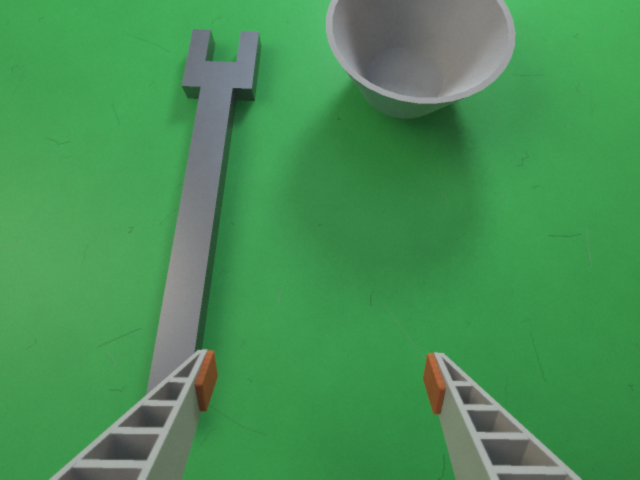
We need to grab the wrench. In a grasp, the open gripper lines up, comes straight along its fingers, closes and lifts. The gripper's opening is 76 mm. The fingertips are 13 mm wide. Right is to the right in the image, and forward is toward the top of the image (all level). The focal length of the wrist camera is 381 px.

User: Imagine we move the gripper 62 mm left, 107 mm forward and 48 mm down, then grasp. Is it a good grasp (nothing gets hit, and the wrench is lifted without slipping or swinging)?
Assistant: Yes.
